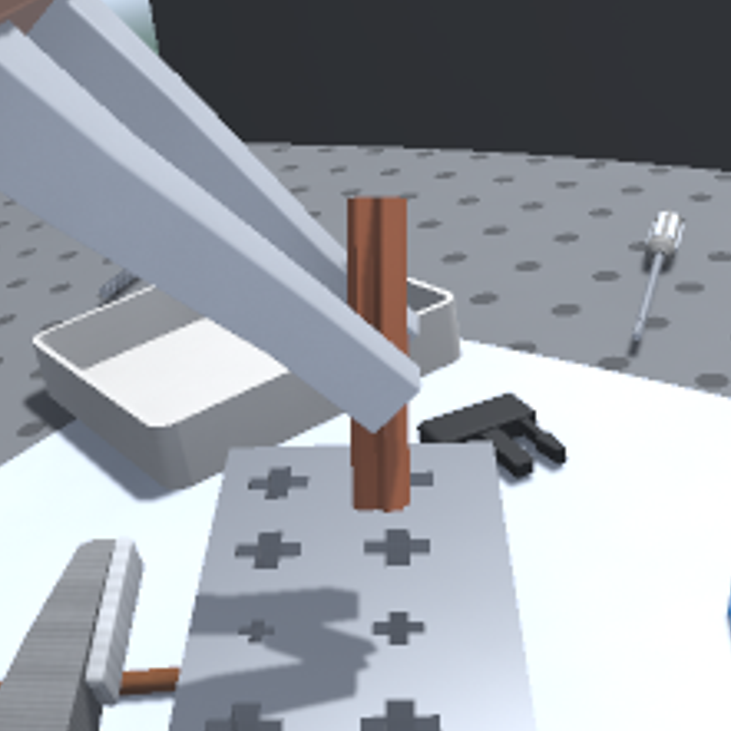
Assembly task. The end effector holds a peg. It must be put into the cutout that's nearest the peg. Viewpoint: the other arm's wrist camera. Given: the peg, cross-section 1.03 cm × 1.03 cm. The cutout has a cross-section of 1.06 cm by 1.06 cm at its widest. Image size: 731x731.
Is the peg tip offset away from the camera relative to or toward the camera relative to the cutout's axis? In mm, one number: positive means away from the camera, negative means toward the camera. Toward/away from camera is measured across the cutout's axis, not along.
-1
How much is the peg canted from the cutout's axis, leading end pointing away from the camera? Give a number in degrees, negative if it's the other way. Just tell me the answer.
-20
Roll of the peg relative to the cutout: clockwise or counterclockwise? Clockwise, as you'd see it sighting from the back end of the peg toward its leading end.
Counterclockwise
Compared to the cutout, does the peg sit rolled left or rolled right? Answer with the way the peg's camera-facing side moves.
Right
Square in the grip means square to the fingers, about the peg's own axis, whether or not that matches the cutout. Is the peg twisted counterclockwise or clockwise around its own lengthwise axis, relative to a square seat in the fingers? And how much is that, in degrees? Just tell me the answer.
29° counterclockwise
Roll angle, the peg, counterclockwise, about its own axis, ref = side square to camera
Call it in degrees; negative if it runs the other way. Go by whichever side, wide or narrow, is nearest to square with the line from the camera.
28
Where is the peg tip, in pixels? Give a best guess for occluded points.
(381, 506)
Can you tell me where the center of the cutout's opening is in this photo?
(398, 628)
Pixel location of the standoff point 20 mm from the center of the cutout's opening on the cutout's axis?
(395, 547)
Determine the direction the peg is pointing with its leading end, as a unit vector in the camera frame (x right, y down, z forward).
[0.00, 0.97, 0.26]
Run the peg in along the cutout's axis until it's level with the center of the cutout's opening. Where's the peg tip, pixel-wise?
(386, 631)
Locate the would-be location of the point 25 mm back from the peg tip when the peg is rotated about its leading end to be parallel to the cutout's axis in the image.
(378, 387)
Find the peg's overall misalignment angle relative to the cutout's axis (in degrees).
20
